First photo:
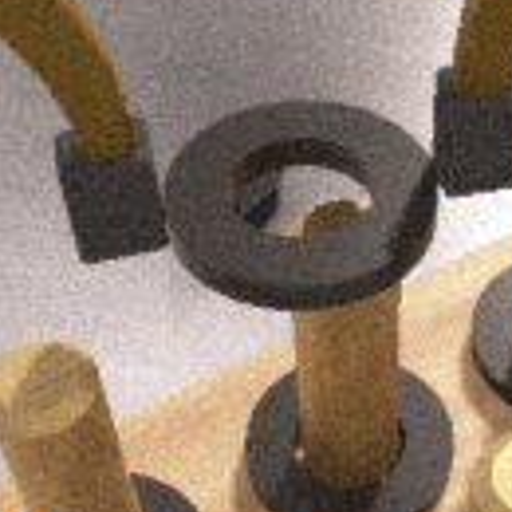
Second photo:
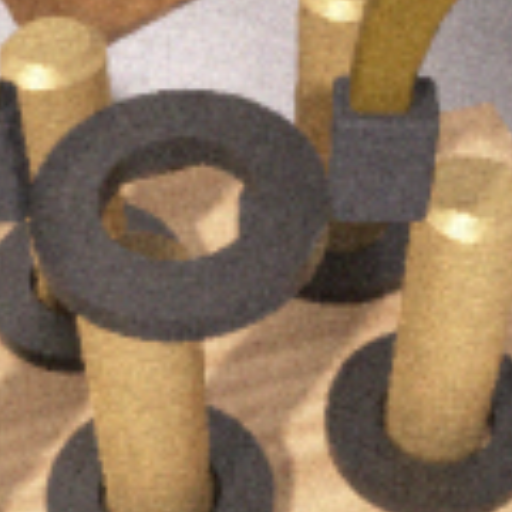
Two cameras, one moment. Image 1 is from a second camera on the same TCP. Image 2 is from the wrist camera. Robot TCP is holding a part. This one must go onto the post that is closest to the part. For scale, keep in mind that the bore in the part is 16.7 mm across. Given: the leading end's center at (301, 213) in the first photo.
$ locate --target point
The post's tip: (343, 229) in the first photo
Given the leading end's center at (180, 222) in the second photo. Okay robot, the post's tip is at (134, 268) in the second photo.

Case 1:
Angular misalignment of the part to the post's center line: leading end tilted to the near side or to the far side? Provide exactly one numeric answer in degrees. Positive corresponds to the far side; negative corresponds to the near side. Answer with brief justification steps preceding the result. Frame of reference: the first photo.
If it were straight, the part would be seen about 43° from end-on
It's seen about 46° from end-on
Its rear end leans 46 - 43 = 3° to the far side, so its leading end points to the near side
=> -3
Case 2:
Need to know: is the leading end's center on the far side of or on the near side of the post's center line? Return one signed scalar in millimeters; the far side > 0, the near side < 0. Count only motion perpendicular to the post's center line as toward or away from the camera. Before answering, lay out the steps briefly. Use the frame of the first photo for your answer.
The first photo: leading end at (301, 213), post at (343, 229)
The second photo: leading end at (180, 222), post at (134, 268)
Let g be the gap along the axis, d the offset away from the first photo's camera, and s the offset to the right in the first photo
s ≈ -4.8 mm
In the first photo it looks 2.0 mm out along the axis: 0.67 g + 0.74 d + 0.02 s = 2.0
In the second photo it looks 4.3 mm out along the axis: 0.65 g - 0.73 d + 0.22 s = 4.3
Solving: g = 5.7 mm, d = -2.3 mm
=> -2.3
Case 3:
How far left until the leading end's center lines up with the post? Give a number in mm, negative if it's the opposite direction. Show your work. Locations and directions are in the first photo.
Leading end at (301, 213), post at (343, 229)
Gap along the axis ≈ 5.7 mm
Pushed straight on, it lands at (303, 245)
Its miss has a component of 40.7 px left
Scale that way ≈ 8.46 px/mm
Offset = 40.7 / 8.46 = 4.8 mm
=> -4.8
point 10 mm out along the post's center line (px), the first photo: (342, 171)
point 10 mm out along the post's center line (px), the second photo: (128, 205)
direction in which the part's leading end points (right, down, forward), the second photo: [0.03, 0.40, 0.91]
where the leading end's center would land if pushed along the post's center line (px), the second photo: (182, 257)
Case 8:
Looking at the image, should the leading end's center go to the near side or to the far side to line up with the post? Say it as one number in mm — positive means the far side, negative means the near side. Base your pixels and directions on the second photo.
-0.9
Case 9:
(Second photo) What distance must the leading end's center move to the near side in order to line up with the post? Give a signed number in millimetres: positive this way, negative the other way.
+0.9
